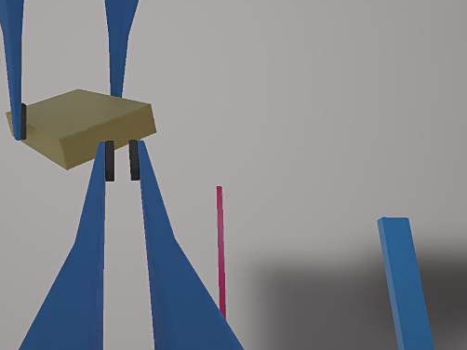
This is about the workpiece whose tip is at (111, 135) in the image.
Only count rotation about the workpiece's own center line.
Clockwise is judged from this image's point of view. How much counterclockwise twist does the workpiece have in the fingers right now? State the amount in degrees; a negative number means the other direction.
15
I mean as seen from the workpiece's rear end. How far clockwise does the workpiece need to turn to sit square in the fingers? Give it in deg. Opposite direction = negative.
-15
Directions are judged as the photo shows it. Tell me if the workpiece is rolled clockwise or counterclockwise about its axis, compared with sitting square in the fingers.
Counterclockwise
